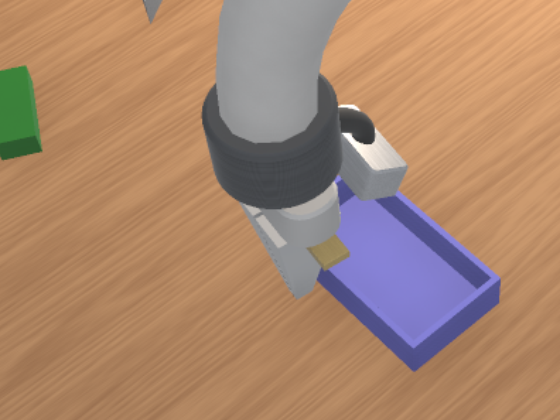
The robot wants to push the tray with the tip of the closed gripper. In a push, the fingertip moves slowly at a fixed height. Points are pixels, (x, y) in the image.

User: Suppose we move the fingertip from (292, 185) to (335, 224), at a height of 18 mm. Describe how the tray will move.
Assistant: It slides along with almost no turn.
